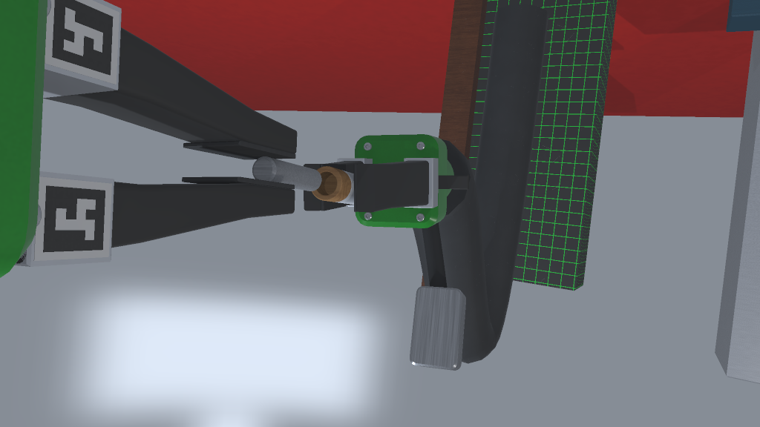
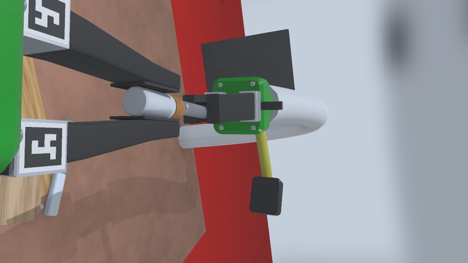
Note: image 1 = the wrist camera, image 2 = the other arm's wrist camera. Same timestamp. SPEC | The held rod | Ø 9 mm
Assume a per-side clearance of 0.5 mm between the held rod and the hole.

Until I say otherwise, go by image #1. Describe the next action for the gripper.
Shift the held rod 1.6 mm nearer to the camera. Then slide it straight in.
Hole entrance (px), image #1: (325, 183)
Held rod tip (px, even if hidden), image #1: (312, 180)
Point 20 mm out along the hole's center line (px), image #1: (305, 179)
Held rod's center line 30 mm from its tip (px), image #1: (276, 172)
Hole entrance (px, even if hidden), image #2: (174, 108)
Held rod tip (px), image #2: (181, 107)
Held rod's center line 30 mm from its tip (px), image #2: (199, 111)
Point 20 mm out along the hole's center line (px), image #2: (188, 111)
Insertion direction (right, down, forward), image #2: [-0.29, -0.02, -0.96]
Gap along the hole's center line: 10.3 mm
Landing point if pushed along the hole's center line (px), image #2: (174, 106)
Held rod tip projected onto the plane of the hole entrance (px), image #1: (322, 182)

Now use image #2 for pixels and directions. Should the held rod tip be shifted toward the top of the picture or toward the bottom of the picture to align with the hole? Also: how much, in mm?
Down, 1.4 mm
